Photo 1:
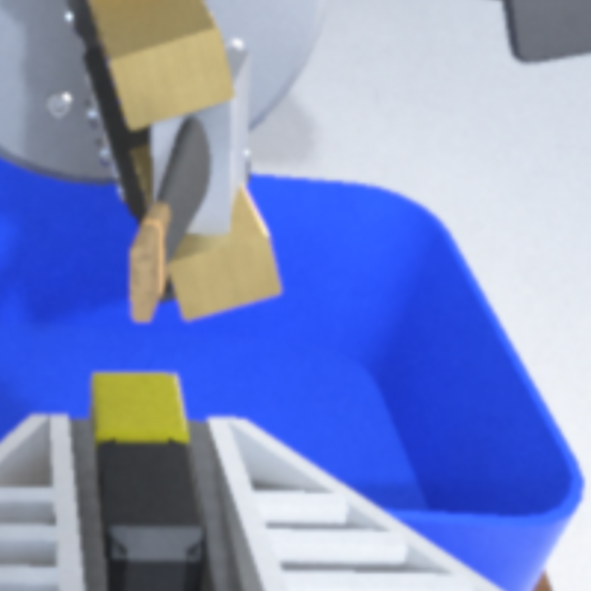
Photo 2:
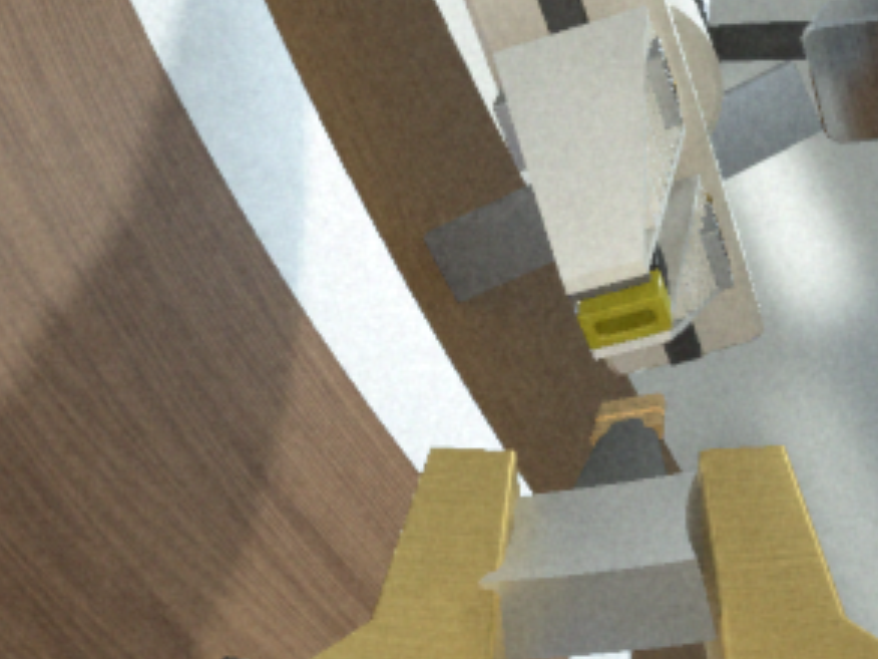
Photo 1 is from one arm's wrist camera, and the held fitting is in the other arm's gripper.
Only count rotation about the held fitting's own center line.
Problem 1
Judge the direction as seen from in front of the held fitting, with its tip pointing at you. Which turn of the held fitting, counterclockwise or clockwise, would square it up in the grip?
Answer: Counterclockwise
